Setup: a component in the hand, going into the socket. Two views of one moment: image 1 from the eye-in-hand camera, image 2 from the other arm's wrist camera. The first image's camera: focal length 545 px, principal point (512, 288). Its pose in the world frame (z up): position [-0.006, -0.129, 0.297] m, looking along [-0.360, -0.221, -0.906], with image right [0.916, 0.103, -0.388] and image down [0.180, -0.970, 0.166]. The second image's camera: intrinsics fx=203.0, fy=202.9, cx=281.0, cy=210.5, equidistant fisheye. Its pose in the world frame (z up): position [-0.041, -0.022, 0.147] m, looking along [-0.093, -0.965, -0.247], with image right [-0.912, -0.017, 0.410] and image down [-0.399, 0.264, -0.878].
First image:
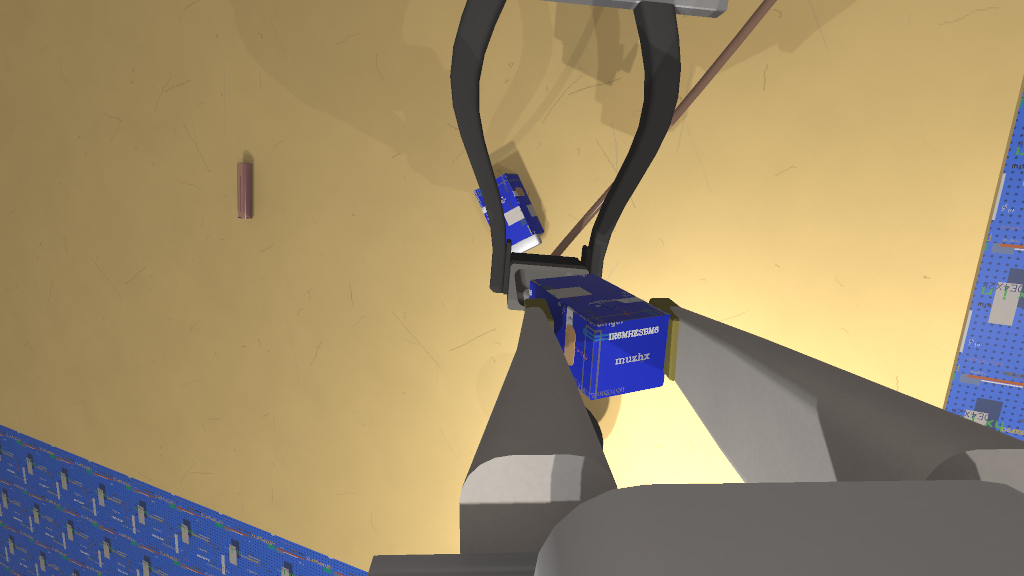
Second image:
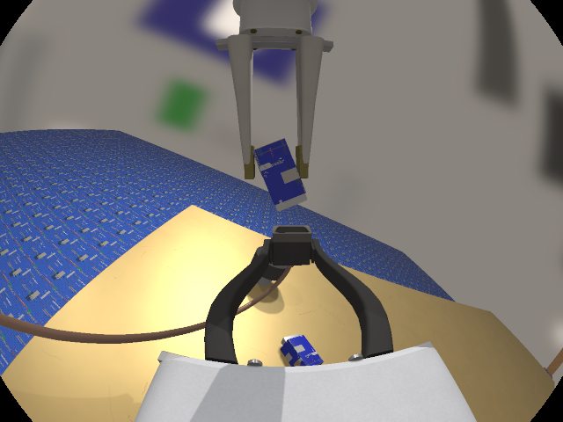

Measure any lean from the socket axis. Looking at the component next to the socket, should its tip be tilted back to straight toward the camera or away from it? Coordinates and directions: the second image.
Its tip should be tilted back away from the camera.

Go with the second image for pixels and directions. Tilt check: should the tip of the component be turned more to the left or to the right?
left

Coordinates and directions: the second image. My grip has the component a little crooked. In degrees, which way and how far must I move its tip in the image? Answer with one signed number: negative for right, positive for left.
22°

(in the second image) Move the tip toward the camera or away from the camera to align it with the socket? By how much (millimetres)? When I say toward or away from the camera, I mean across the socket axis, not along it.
0 mm

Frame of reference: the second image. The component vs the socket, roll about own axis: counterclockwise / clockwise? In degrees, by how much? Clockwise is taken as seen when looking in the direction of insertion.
counterclockwise, 4°
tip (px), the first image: (553, 301)
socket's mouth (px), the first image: (547, 289)
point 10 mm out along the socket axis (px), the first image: (550, 295)
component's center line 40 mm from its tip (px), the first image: (614, 345)
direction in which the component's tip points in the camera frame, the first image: [-0.38, -0.29, 0.88]
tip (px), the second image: (291, 204)
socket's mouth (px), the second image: (291, 229)
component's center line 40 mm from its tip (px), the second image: (272, 156)
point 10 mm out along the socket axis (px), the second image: (291, 217)
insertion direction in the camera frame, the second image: [0.00, 0.96, 0.26]
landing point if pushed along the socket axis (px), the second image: (291, 229)
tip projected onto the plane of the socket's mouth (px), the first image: (548, 289)

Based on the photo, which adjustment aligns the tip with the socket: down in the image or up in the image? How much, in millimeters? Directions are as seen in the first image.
0 mm
